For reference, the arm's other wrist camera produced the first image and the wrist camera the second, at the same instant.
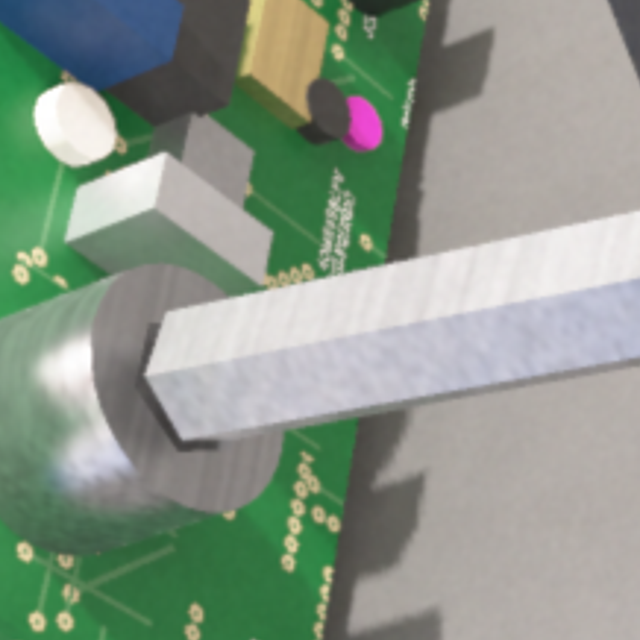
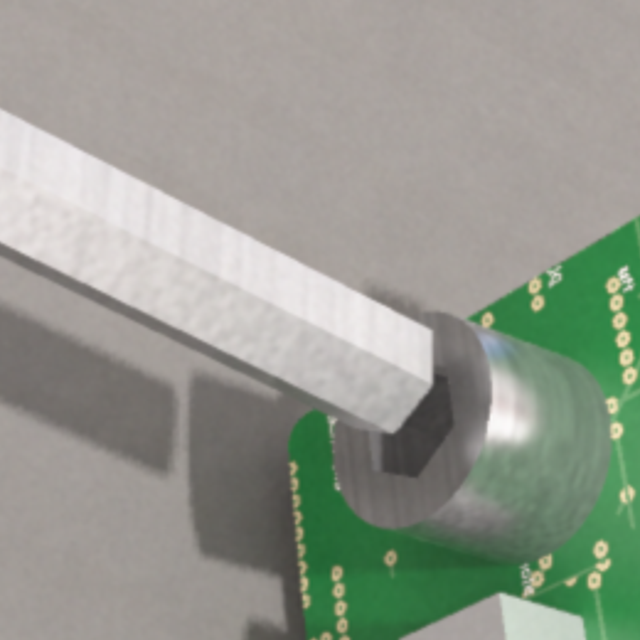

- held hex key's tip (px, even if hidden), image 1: (196, 377)
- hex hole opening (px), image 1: (190, 387)
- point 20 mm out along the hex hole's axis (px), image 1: (431, 302)
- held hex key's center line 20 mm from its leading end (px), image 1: (434, 330)
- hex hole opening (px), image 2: (409, 419)
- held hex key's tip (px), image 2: (398, 382)
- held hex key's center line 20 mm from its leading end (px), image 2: (182, 274)
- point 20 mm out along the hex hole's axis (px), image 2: (198, 347)
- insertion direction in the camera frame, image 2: [0.85, 0.27, 0.46]
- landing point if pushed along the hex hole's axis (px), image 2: (426, 392)
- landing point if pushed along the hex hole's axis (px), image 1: (163, 388)
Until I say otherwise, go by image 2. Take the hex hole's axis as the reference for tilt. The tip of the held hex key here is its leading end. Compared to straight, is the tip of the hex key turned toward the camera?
Yes
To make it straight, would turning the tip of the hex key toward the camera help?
No
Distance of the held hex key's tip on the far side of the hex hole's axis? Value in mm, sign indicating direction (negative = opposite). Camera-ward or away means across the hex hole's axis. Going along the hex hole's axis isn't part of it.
-0.8
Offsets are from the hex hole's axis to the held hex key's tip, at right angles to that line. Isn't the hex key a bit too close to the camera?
Yes
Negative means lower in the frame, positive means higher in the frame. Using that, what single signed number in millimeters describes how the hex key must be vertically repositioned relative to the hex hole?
-2.3 mm
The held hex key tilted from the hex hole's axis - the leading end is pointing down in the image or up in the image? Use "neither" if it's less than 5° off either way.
down
